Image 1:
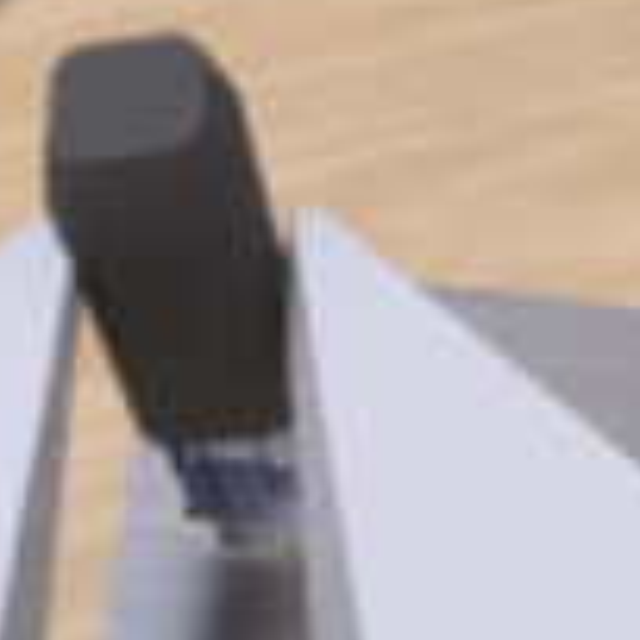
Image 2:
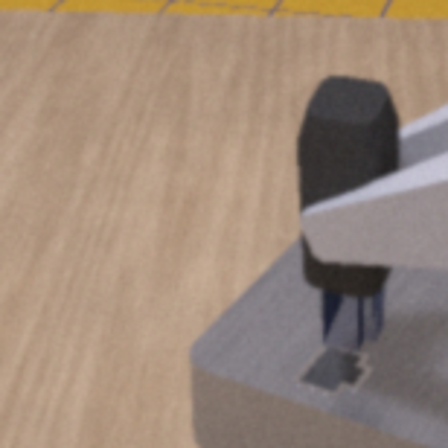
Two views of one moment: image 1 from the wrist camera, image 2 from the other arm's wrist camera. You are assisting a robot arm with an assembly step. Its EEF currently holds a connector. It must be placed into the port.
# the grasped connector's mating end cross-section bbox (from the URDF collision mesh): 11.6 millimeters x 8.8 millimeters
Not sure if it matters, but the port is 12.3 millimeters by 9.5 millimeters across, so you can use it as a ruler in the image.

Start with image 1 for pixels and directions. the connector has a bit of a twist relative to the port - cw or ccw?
ccw
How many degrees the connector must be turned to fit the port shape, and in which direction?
7° clockwise
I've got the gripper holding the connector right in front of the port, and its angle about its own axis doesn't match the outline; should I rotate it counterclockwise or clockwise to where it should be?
Rotate it 7° clockwise.
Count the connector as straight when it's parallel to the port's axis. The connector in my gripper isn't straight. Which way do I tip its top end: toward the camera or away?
Away from the camera.
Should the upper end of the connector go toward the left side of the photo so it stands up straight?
No
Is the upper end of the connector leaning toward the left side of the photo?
Yes
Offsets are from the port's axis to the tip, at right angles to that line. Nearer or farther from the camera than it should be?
nearer
